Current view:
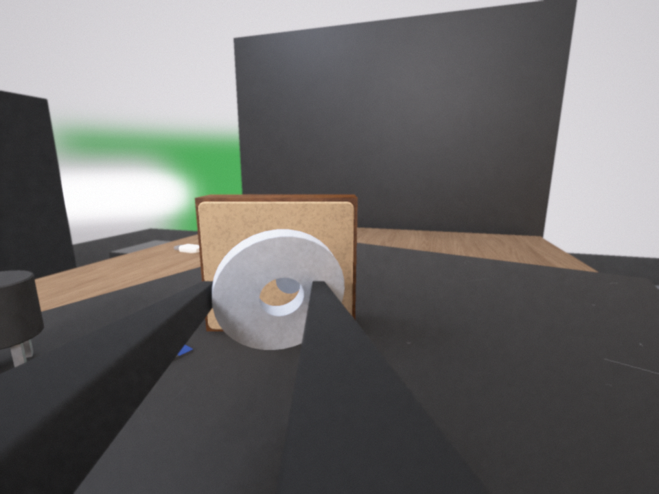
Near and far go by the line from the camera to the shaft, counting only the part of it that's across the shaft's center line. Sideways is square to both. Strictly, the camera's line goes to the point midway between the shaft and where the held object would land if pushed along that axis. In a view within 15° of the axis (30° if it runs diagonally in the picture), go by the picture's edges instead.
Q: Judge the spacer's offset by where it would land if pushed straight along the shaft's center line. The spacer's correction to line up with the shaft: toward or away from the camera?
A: Away
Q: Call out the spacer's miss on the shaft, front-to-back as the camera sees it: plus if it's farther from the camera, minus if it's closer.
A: -2.6 mm
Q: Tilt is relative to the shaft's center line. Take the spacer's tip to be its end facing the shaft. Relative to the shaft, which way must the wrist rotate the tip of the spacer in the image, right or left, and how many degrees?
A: Right, 20 degrees
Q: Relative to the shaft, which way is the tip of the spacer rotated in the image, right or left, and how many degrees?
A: Left, 20 degrees
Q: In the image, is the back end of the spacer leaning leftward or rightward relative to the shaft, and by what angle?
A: Rightward, 20°
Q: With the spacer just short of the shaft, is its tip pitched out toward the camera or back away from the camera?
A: Out toward the camera
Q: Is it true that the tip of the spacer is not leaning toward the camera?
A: No
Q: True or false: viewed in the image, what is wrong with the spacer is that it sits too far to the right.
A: False
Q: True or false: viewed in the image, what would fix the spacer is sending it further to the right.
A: True
